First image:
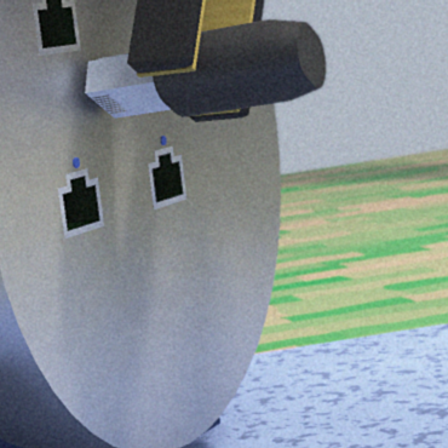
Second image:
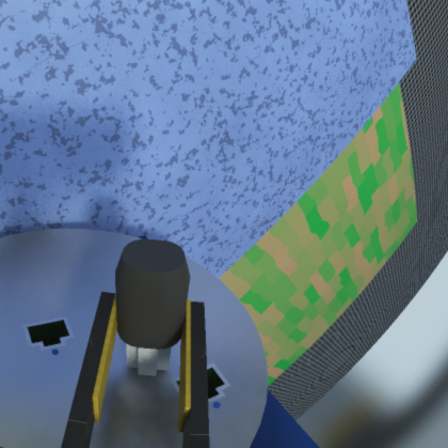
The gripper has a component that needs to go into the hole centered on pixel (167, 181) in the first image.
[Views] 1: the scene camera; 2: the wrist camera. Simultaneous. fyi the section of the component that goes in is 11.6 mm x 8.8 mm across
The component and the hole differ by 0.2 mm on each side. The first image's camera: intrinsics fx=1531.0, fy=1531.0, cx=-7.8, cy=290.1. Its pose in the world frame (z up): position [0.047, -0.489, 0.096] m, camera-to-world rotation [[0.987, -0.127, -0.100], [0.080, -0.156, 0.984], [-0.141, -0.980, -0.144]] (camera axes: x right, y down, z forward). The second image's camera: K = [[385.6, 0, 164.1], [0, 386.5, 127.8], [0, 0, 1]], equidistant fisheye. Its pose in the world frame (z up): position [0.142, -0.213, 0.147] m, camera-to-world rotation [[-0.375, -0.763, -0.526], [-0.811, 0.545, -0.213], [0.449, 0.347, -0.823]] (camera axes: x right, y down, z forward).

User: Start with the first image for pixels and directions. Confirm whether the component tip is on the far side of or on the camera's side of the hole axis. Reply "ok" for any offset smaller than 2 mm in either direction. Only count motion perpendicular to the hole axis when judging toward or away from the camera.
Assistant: Camera's side
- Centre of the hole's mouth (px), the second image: (48, 331)
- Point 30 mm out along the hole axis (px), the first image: (303, 170)
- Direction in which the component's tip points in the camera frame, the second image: [-0.05, 0.92, 0.40]
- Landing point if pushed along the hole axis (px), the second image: (148, 362)
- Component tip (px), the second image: (148, 359)
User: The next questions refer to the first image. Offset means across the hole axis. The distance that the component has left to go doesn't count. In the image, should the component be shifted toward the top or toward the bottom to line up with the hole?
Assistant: Toward the bottom
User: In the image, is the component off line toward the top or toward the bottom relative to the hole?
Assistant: Toward the top
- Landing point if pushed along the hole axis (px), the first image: (94, 91)
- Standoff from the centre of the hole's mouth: 1.5 mm
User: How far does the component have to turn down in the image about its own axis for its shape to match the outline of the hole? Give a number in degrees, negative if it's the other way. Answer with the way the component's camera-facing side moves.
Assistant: 29.7
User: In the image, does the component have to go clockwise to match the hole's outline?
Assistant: No.
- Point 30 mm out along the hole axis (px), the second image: (37, 259)
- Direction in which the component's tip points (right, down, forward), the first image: [-0.84, 0.07, 0.54]
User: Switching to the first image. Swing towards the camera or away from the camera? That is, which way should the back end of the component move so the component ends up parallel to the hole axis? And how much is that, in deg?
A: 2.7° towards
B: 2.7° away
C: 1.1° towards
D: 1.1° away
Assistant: A
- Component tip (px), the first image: (100, 90)
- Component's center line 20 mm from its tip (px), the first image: (195, 74)
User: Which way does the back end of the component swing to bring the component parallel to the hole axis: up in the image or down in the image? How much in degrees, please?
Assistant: Down, 2.1°
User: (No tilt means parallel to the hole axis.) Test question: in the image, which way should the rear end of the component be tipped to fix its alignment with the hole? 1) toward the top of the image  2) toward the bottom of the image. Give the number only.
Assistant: 2
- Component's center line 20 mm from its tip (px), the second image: (150, 318)
